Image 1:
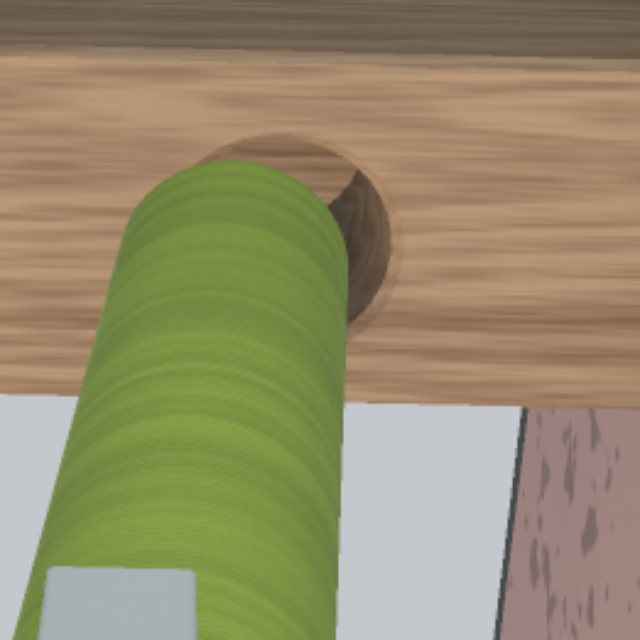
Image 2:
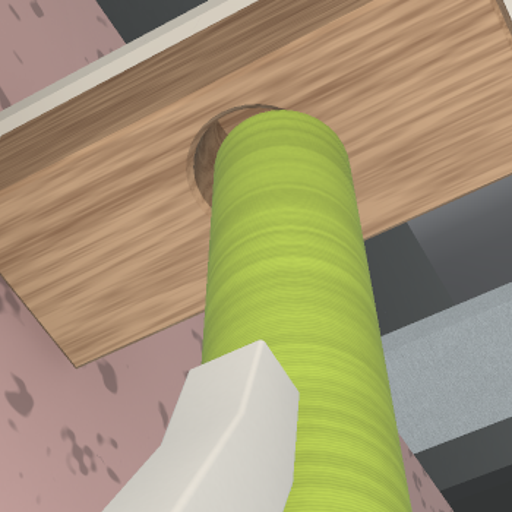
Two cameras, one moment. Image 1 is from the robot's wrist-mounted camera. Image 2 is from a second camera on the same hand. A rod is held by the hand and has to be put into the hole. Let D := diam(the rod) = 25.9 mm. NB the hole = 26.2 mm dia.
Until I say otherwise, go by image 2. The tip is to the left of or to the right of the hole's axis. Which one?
right
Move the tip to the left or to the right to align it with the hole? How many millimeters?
4.2 mm left
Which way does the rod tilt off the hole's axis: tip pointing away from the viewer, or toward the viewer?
away
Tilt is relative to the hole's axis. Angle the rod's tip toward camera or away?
toward
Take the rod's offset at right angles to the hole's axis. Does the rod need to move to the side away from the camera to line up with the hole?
Yes
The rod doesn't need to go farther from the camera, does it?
Yes, it does.
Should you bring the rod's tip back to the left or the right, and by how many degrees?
The right, 4°
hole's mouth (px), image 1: (277, 253)
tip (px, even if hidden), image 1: (233, 262)
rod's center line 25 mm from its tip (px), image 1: (218, 367)
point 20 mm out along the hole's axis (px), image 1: (285, 334)
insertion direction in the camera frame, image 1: [0.01, -0.58, 0.82]
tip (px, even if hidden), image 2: (282, 170)
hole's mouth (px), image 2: (259, 173)
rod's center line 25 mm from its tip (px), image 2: (285, 230)
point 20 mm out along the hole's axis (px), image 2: (251, 223)
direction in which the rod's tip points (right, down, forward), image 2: [-0.07, -0.55, 0.83]
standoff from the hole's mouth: 3.2 mm
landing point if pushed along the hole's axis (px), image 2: (283, 163)
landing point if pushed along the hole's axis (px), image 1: (233, 250)
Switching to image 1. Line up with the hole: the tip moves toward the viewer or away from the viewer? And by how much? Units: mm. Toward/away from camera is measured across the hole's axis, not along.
0.7 mm away
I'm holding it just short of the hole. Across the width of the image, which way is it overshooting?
To the left.
